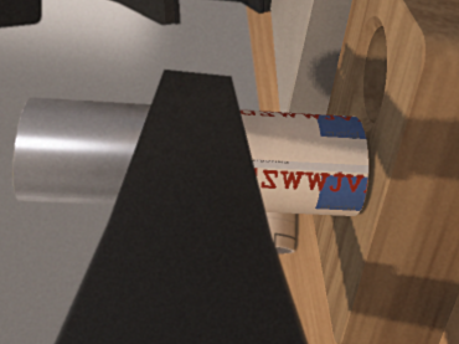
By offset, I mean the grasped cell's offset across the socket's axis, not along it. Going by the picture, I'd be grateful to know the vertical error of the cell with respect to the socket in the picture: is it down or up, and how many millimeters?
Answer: Down, 20.0 mm

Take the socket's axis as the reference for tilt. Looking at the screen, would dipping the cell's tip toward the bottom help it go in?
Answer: Yes

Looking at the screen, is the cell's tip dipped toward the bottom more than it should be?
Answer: No

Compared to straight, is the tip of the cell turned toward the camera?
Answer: No

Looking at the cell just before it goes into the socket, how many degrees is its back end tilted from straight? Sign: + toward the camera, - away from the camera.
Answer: +2°
